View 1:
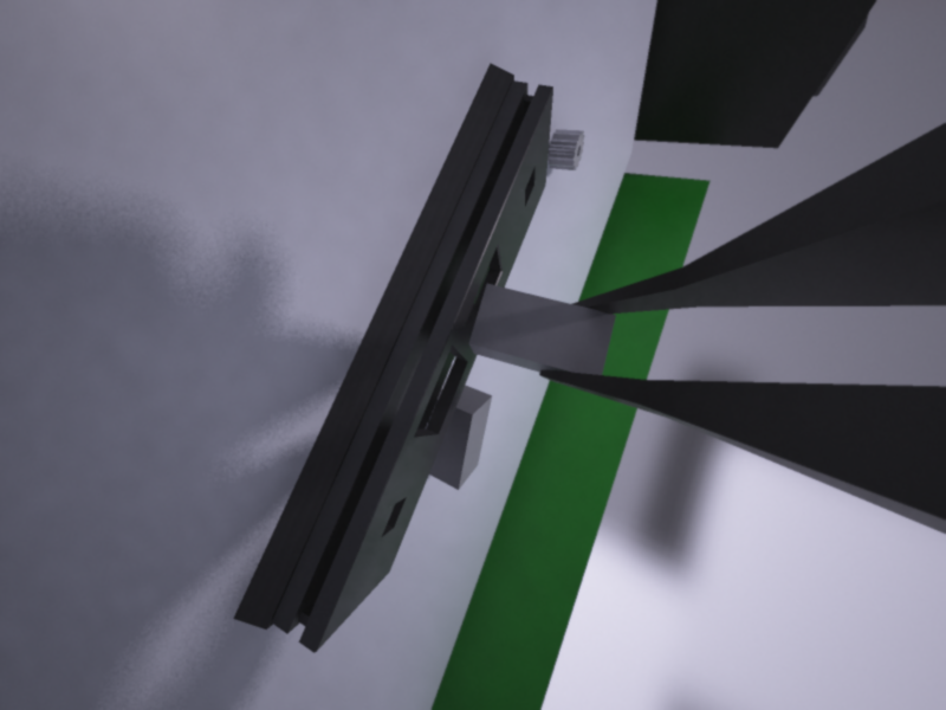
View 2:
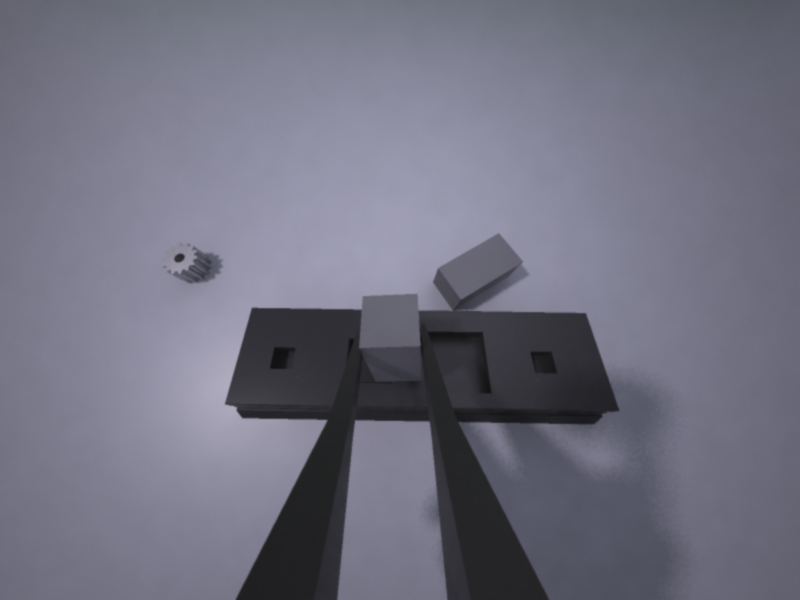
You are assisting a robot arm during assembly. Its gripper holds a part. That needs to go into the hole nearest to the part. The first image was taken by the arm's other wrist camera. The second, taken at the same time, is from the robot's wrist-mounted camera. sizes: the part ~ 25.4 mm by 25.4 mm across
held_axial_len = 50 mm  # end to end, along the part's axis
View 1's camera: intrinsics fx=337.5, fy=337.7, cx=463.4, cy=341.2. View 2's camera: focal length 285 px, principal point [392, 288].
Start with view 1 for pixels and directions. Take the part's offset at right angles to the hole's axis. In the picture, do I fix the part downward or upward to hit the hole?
Fix it upward in the picture.

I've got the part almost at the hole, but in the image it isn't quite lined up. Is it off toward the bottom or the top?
bottom

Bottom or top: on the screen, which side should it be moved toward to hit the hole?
top

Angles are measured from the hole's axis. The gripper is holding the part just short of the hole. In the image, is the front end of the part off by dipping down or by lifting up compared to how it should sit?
down

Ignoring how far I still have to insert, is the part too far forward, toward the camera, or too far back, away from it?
It's too far forward.

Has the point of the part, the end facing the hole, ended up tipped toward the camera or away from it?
Toward the camera

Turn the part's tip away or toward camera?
away

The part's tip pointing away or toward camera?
toward
